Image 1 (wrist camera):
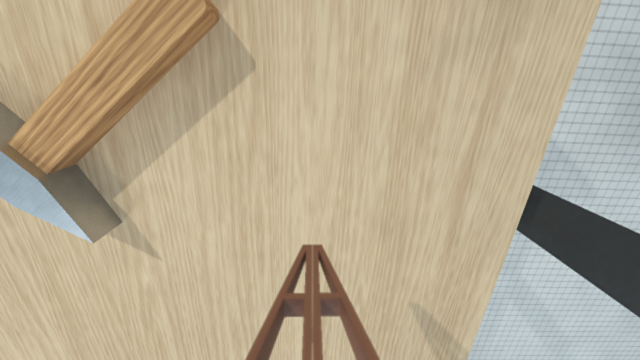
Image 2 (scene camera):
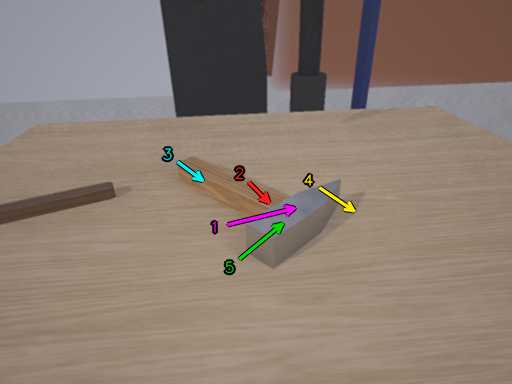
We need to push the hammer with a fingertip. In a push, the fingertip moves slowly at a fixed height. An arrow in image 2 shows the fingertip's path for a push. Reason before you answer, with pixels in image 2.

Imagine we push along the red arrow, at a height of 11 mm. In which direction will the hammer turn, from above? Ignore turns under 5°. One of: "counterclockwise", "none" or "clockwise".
Center of mass: (289, 218)
Path: (249, 182) to (268, 202)
Looking along the push, its line passes 2 mm right of the center of mass.
The fingertip meets that side 70° from head-on, so it slides along it, and the force ends up right of the center of mass.
That turns it counterclockwise.
Answer: counterclockwise
